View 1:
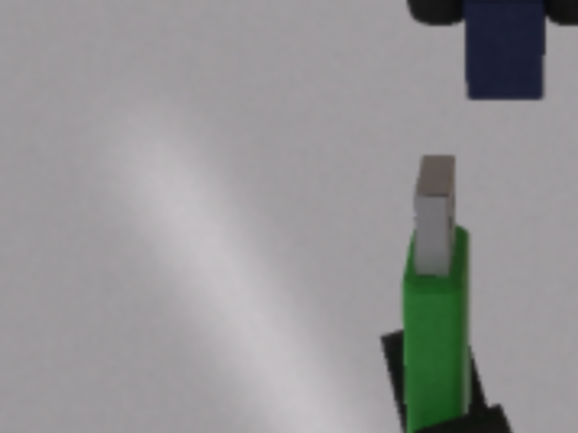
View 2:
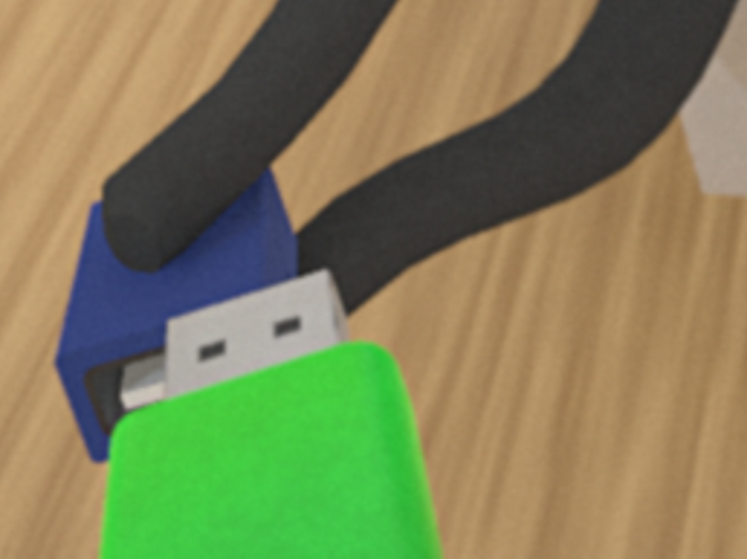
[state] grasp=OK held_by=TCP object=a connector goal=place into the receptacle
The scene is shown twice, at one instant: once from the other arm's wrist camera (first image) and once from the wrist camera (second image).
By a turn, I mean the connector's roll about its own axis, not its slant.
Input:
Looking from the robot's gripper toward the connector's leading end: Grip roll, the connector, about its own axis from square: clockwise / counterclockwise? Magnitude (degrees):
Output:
counterclockwise, 17.8°
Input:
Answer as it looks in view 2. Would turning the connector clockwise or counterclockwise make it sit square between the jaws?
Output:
clockwise
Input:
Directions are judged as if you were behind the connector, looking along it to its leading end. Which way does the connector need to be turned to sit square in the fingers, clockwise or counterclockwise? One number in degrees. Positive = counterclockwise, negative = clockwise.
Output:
-17.8
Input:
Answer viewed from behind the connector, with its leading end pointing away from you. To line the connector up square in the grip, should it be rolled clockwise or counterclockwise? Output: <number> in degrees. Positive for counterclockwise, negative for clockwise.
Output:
-17.8
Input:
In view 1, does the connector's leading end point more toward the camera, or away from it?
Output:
toward
